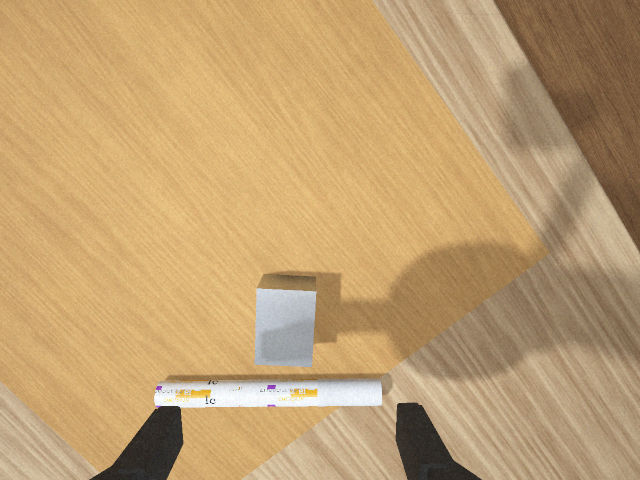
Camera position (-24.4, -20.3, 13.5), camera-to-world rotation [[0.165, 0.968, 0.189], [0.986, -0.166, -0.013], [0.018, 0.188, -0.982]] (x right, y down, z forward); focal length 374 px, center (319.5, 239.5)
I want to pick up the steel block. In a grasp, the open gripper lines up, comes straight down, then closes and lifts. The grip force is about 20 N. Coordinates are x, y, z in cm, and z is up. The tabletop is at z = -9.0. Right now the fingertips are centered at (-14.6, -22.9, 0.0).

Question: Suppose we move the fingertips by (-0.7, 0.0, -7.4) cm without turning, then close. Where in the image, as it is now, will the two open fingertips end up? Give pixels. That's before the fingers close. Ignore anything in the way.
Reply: (222, 330) and (366, 328)

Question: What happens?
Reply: It's held firmly, and lifts cleanly.
